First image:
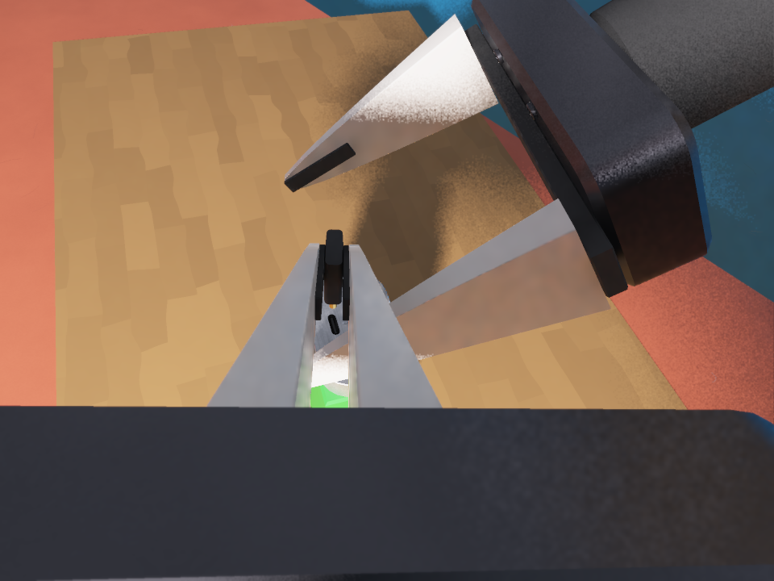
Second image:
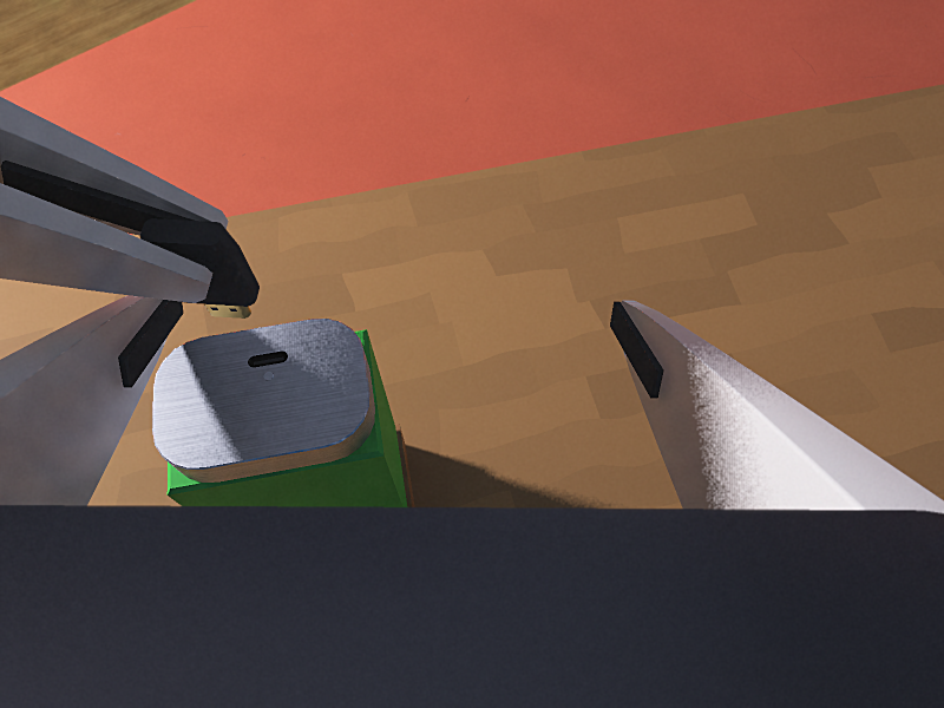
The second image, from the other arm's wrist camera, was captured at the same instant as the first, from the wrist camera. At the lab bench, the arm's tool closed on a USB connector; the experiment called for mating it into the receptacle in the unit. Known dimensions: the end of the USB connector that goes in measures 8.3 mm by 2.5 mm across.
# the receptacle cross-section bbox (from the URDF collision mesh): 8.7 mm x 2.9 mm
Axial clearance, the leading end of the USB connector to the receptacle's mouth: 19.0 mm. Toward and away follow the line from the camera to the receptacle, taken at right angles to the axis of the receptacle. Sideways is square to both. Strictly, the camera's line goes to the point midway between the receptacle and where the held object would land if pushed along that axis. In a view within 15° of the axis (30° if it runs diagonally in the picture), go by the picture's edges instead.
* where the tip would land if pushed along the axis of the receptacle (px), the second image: (258, 357)
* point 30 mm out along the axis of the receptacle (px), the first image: (334, 272)
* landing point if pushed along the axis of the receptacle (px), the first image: (332, 329)
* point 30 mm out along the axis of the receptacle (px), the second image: (223, 283)
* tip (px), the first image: (333, 298)
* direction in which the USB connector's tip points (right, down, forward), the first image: [-0.09, 0.59, 0.80]

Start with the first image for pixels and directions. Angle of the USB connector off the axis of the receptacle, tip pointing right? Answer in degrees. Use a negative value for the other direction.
0
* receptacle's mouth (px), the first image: (333, 324)
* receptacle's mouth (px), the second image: (267, 359)
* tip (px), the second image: (230, 312)

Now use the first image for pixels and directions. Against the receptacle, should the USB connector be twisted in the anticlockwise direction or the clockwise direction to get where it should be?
anticlockwise

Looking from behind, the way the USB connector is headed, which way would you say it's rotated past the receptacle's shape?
Clockwise.

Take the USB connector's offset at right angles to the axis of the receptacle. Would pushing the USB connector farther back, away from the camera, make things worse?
No
